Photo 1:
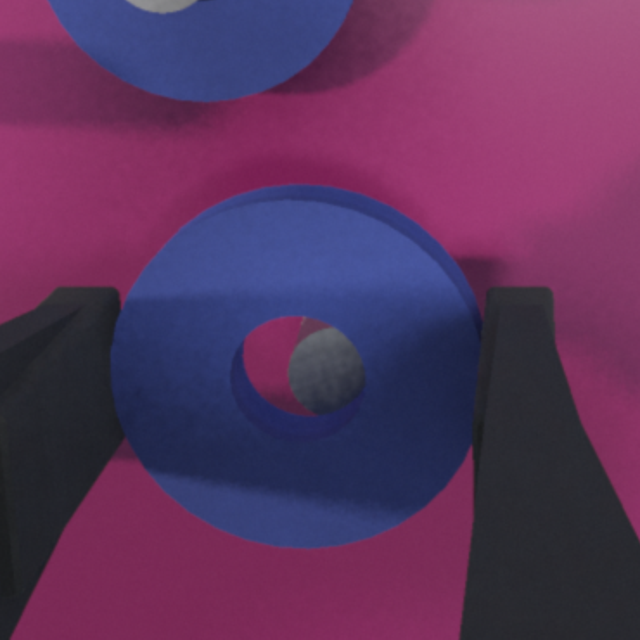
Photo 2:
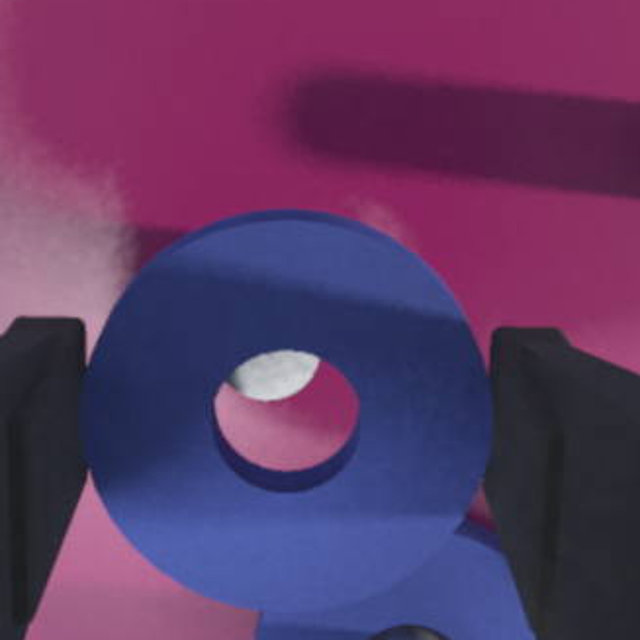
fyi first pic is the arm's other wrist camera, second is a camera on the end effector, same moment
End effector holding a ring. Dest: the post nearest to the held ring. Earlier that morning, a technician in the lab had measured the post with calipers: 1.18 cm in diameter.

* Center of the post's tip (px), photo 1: (337, 373)
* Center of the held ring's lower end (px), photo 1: (308, 356)
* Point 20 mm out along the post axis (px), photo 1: (320, 452)
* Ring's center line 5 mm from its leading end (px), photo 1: (300, 373)
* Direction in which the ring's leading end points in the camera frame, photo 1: [0.00, -0.23, 0.97]
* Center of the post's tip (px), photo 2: (265, 347)
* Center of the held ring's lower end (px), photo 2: (287, 402)
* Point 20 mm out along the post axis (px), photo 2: (249, 404)
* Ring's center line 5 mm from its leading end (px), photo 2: (286, 418)
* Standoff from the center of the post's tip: 5.1 mm
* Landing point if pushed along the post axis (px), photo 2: (290, 388)
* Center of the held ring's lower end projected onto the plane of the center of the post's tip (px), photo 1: (313, 339)
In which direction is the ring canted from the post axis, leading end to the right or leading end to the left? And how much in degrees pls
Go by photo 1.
Right, 3.1°
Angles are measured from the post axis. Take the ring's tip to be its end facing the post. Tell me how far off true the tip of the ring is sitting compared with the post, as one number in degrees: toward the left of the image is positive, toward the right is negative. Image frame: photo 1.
-3.1°
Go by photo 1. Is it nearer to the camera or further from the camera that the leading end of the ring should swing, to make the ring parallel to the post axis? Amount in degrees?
Further, 0.8°
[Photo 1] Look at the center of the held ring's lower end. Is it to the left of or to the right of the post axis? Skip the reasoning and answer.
Left
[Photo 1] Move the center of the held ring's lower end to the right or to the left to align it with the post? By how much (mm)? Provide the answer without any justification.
Right, 3.8 mm
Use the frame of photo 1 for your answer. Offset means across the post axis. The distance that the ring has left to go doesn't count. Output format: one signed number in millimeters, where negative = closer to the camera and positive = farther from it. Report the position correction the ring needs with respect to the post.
3.6
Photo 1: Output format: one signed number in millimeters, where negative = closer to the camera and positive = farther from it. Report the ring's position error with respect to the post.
-3.6
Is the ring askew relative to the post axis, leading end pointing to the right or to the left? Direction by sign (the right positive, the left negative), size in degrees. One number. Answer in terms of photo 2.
-3.1
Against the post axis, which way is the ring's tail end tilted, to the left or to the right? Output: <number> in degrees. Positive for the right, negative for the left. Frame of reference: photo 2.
3.1
